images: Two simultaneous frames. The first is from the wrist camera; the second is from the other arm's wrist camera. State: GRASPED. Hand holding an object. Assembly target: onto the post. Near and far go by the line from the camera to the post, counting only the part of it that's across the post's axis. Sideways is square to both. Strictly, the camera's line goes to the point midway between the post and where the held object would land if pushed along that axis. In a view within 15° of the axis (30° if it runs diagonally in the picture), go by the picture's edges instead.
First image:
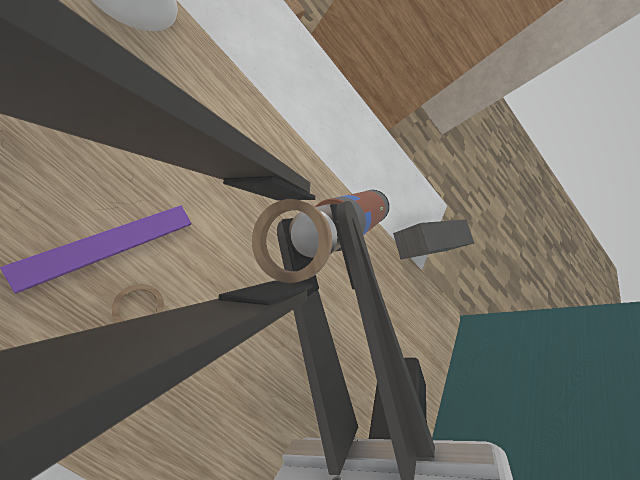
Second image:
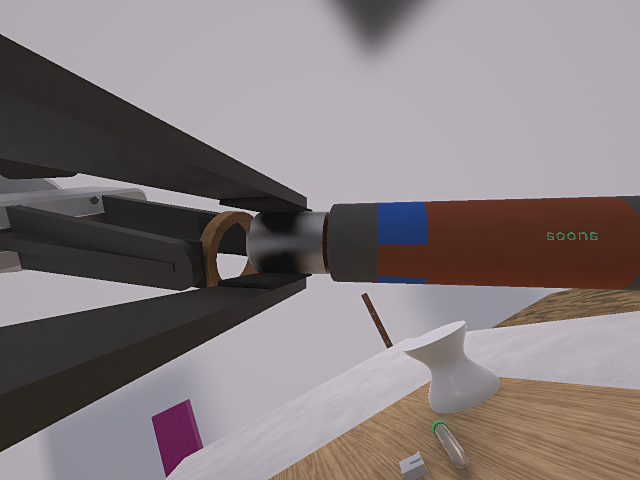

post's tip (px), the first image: (310, 236)
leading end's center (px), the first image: (293, 240)
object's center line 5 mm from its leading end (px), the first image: (288, 240)
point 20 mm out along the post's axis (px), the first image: (289, 245)
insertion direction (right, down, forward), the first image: [0.35, -0.17, 0.92]
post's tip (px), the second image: (257, 242)
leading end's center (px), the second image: (239, 254)
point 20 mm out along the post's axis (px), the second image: (210, 242)
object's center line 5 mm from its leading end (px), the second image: (229, 252)
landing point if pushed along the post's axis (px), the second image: (257, 254)
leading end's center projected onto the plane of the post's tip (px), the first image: (301, 237)
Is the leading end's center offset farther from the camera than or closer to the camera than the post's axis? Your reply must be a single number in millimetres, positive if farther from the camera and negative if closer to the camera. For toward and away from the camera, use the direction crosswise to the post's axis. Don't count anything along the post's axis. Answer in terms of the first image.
4.4
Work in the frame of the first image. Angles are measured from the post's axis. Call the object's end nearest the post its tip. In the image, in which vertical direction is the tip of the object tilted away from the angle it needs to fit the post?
Down
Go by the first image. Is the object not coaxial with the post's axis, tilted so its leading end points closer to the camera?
no
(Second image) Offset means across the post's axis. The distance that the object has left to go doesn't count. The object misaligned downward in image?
Yes
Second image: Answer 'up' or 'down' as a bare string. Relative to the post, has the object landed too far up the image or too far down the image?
down
